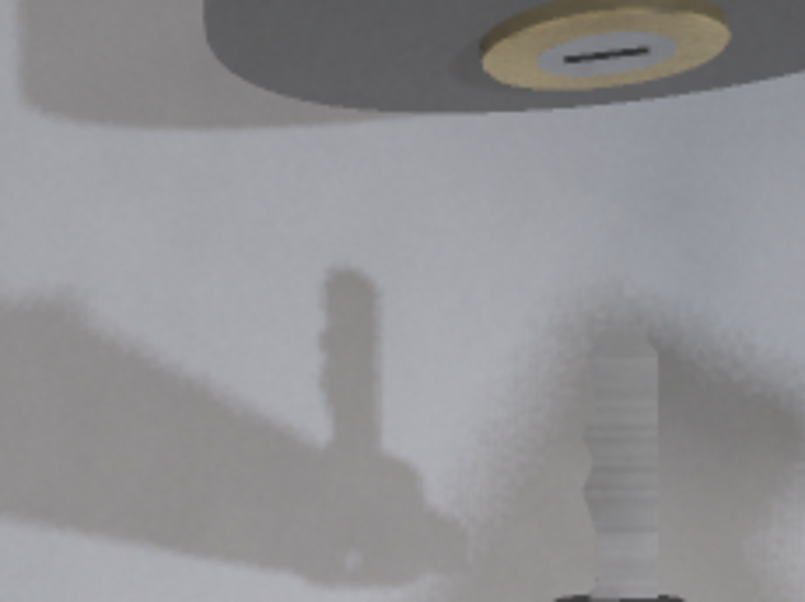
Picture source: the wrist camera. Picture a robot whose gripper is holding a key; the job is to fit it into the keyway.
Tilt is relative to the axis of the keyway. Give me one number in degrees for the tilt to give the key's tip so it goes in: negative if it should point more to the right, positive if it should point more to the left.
+7°

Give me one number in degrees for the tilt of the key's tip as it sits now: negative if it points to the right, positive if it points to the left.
-7°

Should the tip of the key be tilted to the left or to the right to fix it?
The tip should be tilted to the left.

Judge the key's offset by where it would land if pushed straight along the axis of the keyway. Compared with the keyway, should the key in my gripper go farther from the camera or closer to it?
It should go closer to the camera.

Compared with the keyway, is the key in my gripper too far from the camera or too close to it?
It's too far from the camera.

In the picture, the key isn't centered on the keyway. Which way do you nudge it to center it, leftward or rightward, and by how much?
Rightward, 2.4 mm

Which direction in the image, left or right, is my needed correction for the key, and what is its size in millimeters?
Right, 2.4 mm

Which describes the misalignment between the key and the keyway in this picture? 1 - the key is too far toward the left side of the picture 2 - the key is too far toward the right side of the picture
1
